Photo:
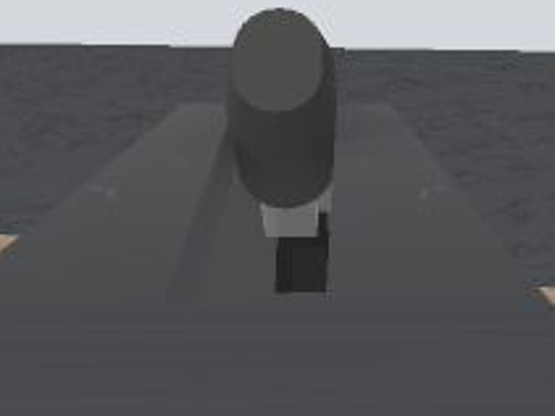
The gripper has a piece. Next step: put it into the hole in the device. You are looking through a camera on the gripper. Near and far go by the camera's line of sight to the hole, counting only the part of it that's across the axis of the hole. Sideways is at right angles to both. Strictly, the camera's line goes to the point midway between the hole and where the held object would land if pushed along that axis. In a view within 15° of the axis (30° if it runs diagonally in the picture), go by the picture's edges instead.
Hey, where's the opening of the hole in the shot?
[301, 250]

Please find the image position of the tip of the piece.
[292, 193]

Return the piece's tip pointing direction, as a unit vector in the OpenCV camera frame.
[0.00, 0.52, 0.85]

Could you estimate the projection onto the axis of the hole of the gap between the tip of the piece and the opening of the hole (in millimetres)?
18.8 mm

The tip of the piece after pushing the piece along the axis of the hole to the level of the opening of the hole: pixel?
[311, 246]

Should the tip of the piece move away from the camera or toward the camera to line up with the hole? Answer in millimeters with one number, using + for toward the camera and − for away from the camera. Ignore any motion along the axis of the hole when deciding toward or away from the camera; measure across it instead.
0.0

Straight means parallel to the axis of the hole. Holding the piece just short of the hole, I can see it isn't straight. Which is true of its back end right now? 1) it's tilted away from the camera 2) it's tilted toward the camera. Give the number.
2

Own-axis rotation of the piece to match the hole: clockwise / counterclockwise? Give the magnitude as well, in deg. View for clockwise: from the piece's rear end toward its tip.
0°

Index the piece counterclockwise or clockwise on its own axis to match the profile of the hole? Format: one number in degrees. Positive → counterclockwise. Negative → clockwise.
0

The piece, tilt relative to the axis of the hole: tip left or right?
left
